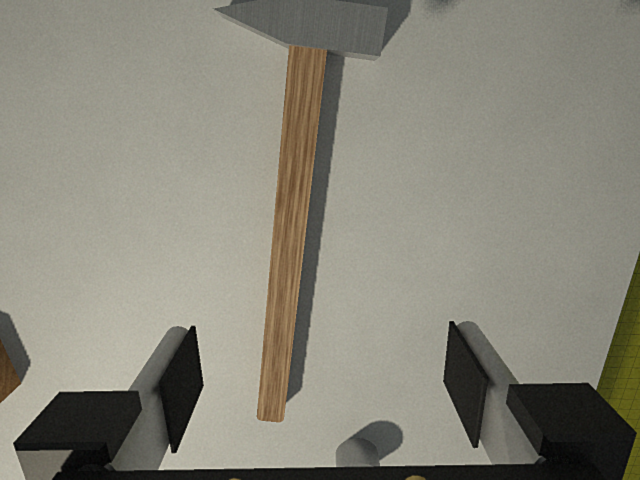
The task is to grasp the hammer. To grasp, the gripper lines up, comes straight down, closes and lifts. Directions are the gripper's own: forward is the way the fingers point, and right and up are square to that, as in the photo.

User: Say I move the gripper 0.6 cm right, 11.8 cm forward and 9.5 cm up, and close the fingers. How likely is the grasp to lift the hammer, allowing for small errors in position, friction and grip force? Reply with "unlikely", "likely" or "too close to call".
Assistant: too close to call

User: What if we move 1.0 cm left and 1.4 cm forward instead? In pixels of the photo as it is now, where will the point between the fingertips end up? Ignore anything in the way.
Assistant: (294, 331)

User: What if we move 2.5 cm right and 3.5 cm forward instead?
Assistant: (382, 302)

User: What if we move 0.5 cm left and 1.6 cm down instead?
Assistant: (309, 393)

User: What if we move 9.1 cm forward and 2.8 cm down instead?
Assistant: (321, 300)

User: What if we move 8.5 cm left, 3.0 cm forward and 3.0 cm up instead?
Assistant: (98, 243)

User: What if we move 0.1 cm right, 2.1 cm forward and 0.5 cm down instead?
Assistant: (325, 331)

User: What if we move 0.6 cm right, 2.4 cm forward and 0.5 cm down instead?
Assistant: (337, 328)
